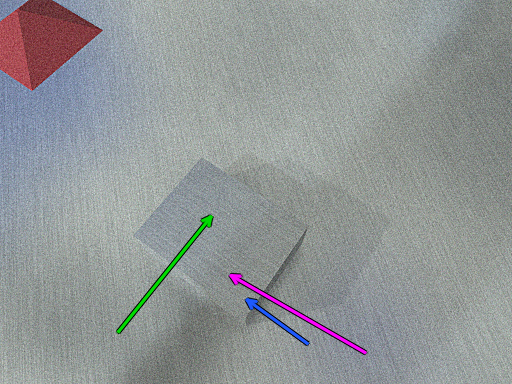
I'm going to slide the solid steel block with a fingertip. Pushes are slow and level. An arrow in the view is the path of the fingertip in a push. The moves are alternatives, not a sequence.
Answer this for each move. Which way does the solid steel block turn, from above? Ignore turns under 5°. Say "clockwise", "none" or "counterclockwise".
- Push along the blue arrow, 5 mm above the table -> clockwise
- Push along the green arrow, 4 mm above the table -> clockwise
